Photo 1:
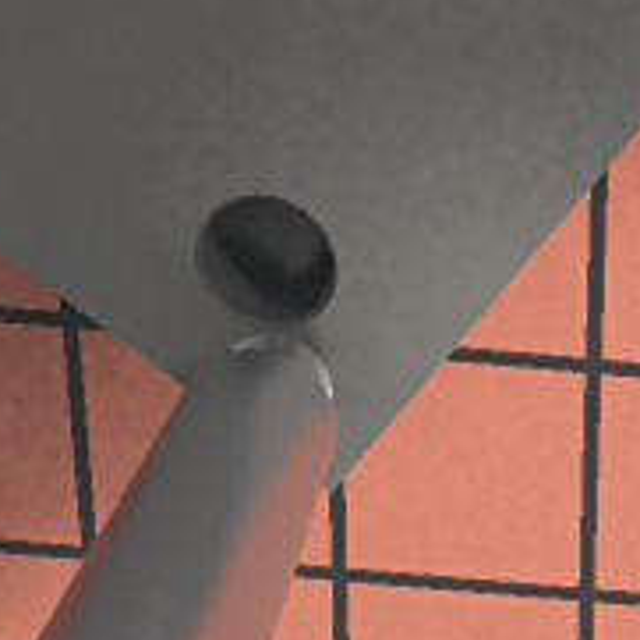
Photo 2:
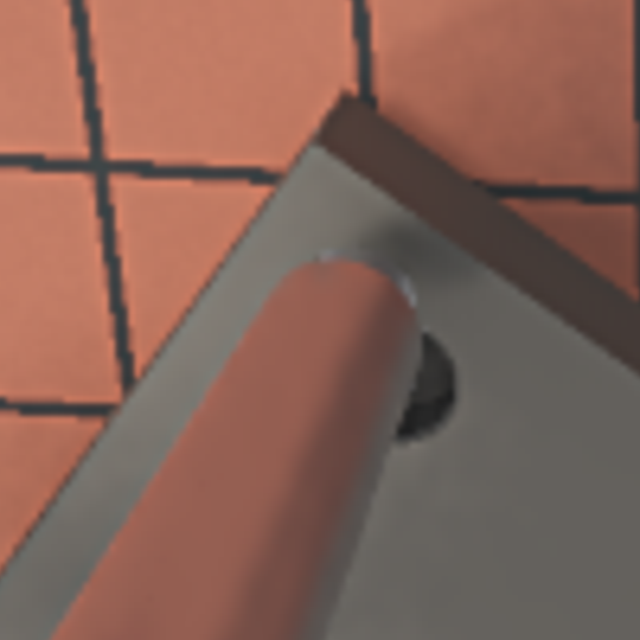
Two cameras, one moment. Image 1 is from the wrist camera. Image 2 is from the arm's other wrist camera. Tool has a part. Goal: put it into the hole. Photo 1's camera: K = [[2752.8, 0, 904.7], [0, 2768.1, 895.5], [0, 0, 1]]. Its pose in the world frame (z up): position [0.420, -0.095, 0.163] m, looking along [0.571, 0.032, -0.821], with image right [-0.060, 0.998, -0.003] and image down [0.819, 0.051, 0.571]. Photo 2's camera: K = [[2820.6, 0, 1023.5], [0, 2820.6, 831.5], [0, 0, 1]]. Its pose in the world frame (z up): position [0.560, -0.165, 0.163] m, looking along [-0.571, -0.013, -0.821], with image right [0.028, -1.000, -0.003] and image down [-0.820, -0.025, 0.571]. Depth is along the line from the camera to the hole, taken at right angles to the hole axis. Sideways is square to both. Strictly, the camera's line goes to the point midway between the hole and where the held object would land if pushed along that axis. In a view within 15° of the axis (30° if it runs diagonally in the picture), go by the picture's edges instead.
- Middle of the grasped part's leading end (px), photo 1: [276, 384]
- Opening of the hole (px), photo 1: [266, 263]
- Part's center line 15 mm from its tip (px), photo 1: [222, 503]
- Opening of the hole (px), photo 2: [390, 380]
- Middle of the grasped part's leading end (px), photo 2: [359, 299]
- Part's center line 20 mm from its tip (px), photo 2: [285, 455]
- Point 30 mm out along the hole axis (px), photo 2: [280, 638]
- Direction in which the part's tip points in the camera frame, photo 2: [0.00, -0.56, 0.83]
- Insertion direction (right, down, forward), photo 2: [0.00, -0.57, 0.82]
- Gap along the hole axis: 2.7 mm
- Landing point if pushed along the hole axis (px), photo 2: [368, 280]
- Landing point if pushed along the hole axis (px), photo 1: [284, 365]

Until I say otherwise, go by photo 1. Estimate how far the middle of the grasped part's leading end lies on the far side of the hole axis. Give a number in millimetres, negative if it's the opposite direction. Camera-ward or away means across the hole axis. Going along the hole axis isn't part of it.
5.4

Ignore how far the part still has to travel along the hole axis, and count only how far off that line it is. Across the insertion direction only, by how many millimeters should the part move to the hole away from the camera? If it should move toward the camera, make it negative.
-5.4 mm

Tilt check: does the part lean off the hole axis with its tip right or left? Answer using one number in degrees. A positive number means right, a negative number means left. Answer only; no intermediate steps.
0

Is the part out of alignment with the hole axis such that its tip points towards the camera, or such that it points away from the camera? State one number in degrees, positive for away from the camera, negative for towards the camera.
-1

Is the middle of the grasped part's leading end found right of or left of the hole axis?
Right

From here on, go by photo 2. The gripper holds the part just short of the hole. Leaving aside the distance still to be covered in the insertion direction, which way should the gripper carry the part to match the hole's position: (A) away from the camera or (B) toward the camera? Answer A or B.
A

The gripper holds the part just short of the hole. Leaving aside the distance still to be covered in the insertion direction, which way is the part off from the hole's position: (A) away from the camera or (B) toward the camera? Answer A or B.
B
